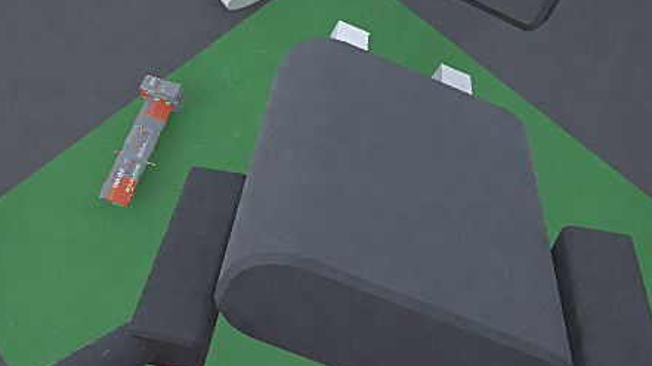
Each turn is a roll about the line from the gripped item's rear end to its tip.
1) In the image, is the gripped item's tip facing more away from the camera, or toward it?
away

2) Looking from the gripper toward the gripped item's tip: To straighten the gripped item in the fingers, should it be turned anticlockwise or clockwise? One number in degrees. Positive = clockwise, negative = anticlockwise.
-19.6

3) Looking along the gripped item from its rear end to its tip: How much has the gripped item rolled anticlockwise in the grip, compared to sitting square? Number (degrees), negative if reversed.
-19.6
